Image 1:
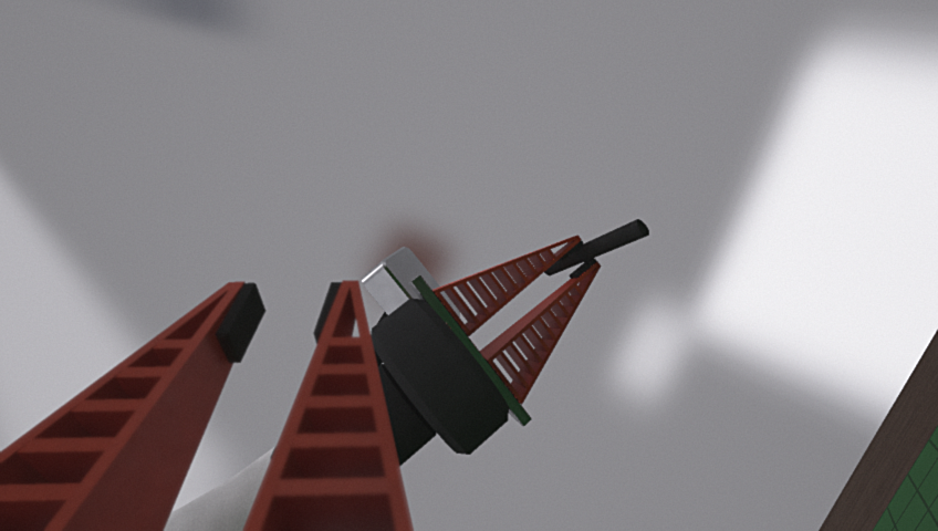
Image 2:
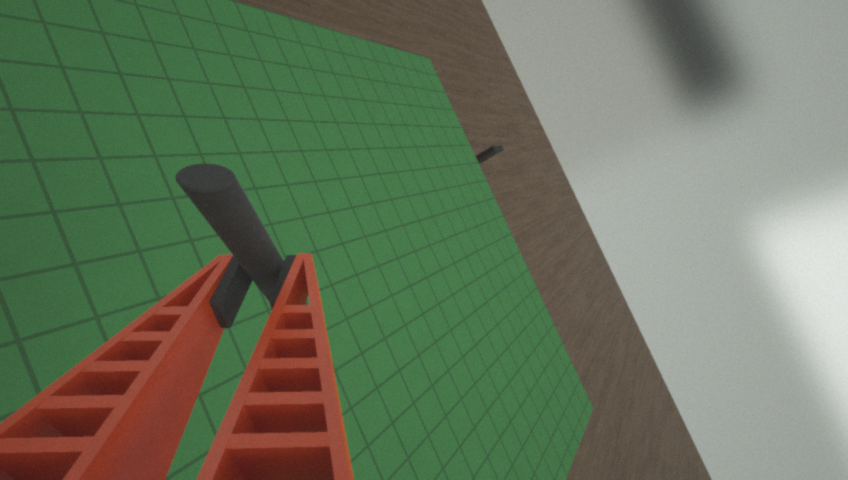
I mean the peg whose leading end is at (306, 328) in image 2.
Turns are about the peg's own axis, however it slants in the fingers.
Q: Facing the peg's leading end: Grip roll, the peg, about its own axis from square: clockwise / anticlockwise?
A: anticlockwise
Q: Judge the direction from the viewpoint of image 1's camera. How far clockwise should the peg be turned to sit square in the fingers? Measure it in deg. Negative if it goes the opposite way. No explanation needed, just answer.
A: 8
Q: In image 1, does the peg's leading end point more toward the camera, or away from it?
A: toward
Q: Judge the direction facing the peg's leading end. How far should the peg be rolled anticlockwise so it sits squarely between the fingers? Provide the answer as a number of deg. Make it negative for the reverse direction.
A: -8
